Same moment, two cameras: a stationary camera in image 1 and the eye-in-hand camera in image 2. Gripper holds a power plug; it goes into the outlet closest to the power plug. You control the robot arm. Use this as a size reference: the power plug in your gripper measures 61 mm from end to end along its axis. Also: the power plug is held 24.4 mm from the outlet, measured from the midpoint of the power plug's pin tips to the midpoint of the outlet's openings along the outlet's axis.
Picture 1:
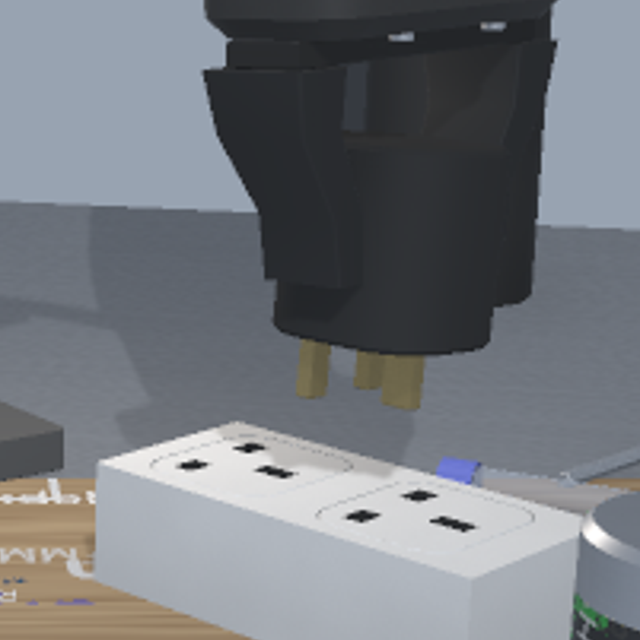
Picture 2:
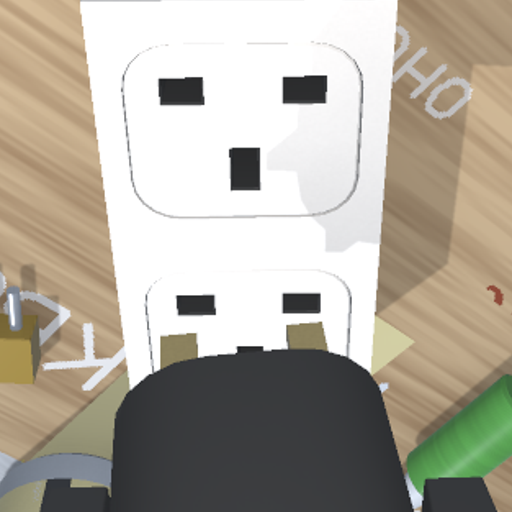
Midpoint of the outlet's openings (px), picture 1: (425, 515)
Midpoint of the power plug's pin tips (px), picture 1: (373, 400)
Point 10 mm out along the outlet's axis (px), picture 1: (428, 474)
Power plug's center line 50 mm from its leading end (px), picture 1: (395, 186)
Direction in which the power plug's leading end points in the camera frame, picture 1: [-0.06, 0.98, 0.18]
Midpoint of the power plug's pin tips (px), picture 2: (243, 373)
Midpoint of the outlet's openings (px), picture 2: (249, 337)
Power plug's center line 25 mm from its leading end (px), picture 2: (256, 494)
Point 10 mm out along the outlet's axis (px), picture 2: (249, 373)
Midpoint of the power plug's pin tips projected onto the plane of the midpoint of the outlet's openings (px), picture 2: (244, 282)
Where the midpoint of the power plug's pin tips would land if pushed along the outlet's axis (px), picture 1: (367, 500)
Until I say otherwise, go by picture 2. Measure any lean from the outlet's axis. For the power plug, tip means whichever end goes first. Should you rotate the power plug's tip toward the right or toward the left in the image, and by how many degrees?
Toward the right, 5°
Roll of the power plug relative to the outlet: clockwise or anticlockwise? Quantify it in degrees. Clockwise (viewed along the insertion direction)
0°
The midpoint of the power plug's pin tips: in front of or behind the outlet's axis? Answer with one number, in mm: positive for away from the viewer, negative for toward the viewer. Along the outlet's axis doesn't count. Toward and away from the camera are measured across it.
-15.6
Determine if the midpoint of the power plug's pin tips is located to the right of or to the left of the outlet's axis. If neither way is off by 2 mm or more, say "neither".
neither
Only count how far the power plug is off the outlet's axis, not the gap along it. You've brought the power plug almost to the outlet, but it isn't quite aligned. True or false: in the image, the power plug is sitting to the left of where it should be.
True
